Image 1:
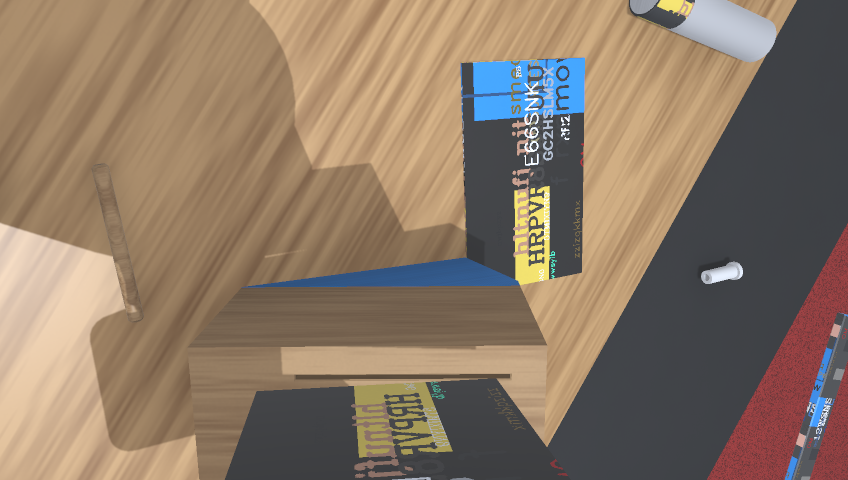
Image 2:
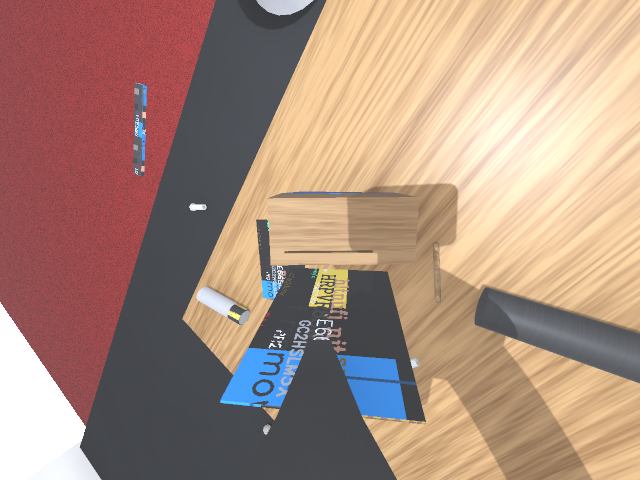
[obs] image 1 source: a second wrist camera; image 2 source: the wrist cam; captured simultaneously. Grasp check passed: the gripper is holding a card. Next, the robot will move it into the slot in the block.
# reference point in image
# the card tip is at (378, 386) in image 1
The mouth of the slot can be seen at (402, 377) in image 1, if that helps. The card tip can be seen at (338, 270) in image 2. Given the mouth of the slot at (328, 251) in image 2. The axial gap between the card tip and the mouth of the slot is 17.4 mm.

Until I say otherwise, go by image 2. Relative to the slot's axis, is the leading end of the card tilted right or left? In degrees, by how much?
8° right
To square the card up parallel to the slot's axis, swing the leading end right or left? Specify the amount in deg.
8° left
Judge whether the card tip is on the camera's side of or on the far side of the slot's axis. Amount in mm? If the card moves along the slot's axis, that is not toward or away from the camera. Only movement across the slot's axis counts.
6.4 mm to the far side
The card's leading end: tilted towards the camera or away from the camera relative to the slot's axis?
towards
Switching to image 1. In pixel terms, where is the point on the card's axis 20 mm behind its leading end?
(384, 418)
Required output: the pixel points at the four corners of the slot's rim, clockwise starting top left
(299, 375), (505, 374), (505, 379), (299, 380)
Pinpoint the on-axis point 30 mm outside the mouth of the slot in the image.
(397, 437)
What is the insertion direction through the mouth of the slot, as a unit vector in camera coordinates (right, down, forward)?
[0.00, -0.22, 0.97]
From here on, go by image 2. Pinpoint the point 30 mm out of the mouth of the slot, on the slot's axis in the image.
(330, 267)
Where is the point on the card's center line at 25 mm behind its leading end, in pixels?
(334, 292)
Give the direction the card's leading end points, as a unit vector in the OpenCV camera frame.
[0.12, -0.33, 0.94]
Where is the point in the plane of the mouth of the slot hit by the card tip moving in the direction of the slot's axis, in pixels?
(336, 260)
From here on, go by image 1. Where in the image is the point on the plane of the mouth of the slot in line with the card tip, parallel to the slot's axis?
(383, 356)
